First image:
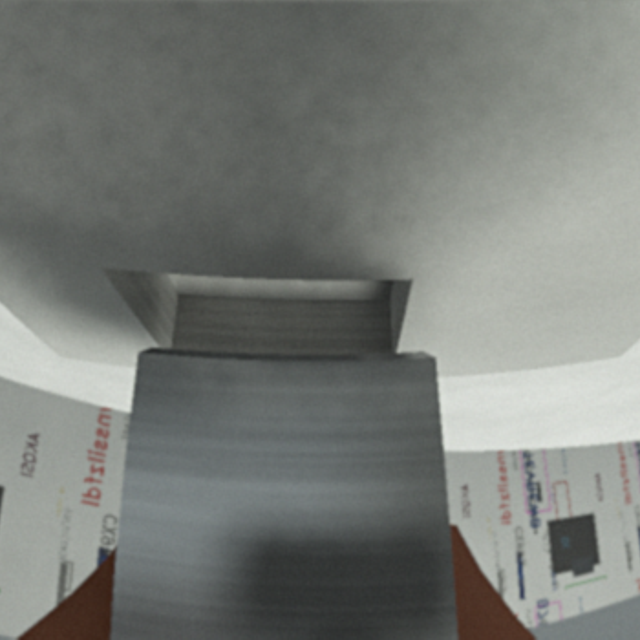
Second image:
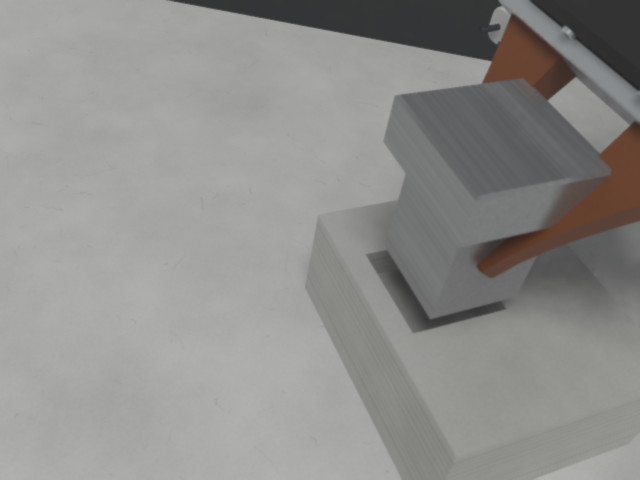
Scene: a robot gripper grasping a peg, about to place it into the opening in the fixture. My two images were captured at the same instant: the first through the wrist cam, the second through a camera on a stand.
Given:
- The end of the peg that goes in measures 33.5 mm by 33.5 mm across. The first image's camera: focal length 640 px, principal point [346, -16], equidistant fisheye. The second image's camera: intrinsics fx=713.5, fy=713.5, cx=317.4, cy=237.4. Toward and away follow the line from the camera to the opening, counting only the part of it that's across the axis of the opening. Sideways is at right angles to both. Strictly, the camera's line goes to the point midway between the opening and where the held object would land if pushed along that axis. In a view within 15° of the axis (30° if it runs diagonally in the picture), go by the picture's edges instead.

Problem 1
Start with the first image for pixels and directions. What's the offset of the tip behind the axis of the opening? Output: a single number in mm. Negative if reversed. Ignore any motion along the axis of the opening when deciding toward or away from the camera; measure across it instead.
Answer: -1.2

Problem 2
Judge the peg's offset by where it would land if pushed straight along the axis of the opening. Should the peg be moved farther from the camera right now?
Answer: Yes

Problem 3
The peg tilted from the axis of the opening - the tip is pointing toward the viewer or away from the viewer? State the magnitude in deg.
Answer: 0 deg

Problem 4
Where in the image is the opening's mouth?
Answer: [267, 331]

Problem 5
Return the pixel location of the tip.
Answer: [294, 386]

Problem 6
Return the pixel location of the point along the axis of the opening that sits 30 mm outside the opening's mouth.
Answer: [257, 537]

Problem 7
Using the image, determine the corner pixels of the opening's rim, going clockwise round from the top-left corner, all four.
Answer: [100, 267], [413, 279], [393, 367], [169, 359]

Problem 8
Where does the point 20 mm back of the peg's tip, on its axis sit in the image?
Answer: [293, 527]

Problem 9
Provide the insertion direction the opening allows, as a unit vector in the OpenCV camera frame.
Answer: [0.00, -0.64, 0.77]

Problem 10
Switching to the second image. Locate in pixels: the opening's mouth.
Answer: [434, 281]

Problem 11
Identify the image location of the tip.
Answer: [448, 273]

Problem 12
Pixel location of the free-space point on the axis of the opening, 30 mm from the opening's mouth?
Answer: [457, 219]

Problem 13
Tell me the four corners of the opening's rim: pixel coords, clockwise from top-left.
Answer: [365, 254], [453, 235], [506, 309], [413, 333]

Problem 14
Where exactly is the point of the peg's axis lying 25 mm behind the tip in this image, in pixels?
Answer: [468, 221]

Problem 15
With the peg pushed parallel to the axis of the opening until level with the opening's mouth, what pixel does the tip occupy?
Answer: [442, 289]

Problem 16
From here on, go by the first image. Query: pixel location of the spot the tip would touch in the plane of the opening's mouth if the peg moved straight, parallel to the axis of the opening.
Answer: [296, 330]

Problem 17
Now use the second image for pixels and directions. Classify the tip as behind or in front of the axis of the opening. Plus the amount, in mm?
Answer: in front, 2.5 mm

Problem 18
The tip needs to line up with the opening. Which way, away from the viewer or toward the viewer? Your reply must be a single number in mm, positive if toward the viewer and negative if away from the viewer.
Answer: -2.5
